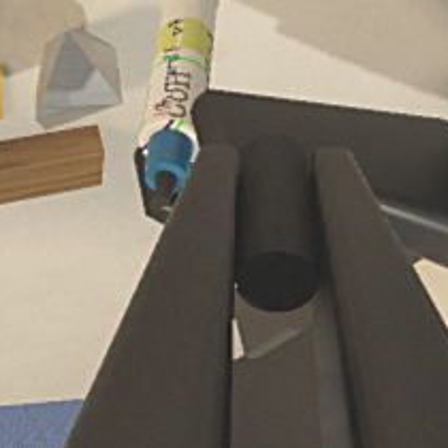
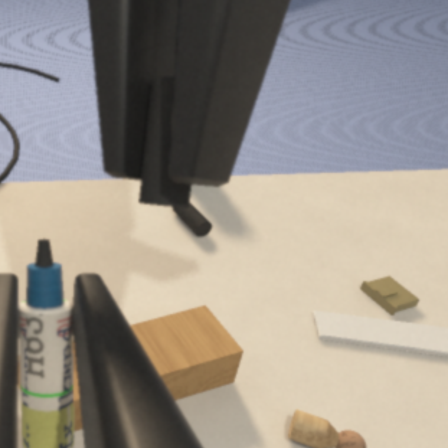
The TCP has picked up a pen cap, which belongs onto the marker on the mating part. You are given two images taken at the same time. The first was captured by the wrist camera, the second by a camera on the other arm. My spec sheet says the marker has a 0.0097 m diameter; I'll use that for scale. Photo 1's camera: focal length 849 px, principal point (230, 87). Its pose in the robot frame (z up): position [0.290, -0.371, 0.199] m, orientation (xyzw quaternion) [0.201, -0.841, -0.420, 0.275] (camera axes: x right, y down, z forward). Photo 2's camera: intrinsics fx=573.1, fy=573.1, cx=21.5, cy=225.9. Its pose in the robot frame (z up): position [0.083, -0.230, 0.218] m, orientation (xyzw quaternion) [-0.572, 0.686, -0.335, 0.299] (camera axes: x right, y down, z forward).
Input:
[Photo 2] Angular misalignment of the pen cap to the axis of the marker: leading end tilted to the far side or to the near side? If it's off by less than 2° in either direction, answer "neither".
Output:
near side

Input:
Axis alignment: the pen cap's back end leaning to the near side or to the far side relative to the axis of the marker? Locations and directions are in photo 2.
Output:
far side

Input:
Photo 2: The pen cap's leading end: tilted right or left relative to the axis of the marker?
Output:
left
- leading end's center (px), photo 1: (272, 161)
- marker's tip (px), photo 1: (162, 202)
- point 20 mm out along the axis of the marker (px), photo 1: (150, 285)
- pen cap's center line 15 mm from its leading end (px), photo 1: (274, 217)
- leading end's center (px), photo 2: (163, 205)
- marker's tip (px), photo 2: (43, 239)
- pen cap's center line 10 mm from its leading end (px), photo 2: (168, 164)
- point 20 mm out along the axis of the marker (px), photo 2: (42, 158)
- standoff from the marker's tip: 0.008 m
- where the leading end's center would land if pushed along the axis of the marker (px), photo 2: (163, 238)
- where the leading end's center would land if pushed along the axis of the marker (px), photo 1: (272, 130)
